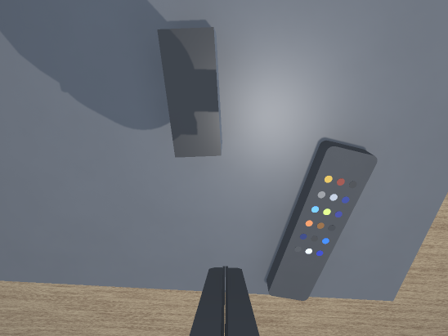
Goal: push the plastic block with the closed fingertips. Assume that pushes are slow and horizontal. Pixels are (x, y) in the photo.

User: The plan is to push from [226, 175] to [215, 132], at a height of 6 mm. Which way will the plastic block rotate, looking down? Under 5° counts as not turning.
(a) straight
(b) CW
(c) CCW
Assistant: a
